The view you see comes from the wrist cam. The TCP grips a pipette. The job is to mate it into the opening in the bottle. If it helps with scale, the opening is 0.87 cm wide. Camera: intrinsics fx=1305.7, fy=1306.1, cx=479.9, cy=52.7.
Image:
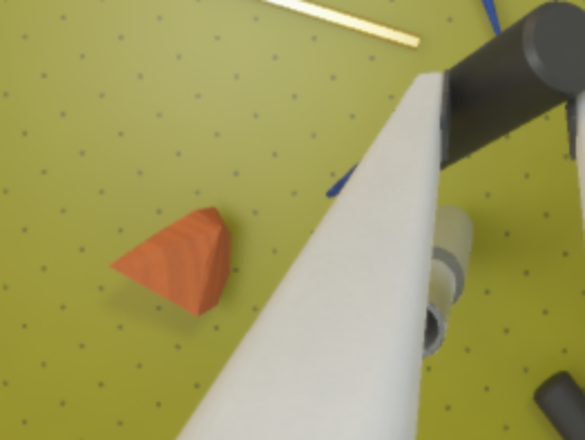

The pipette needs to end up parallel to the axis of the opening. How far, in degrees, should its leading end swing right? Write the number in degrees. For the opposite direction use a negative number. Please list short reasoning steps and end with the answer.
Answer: Leading end at [329, 194]
50 mm back along its center line: [441, 124]
If it were straight, that would be at [282, 235]
The difference has a component of 152.2 px right
At about 6.73 px/mm, that's 152.2 / 6.73 = 22.6 mm
Its rear end leans asin(22.6 / 50) = 27° that way, so its leading end points left
Answer: +27

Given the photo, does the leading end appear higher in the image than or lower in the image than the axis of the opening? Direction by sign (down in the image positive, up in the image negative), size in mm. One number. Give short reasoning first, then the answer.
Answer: Leading end at [329, 194], opening at [415, 329]
Gap along the axis ≈ 1.5 mm
Pushed straight in, it lands at [330, 193]
Its miss has a component of 135.7 px up in the image
Scale that way ≈ 5.41 px/mm
Offset = 135.7 / 5.41 = 25.1 mm
Answer: -25.1

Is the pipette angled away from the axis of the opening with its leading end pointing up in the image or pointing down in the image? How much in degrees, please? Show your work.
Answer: Leading end at [329, 194]
50 mm back along its center line: [441, 124]
If it were straight, that would be at [282, 235]
The difference has a component of 105.2 px up in the image
At about 6.74 px/mm, that's 105.2 / 6.74 = 15.6 mm
Its rear end leans asin(15.6 / 50) = 18° that way, so its leading end points down in the image
Answer: 18° down
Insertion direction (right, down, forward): [0.02, -0.01, 1.00]
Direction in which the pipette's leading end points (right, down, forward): [-0.43, 0.30, 0.85]
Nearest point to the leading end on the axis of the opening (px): [414, 330]
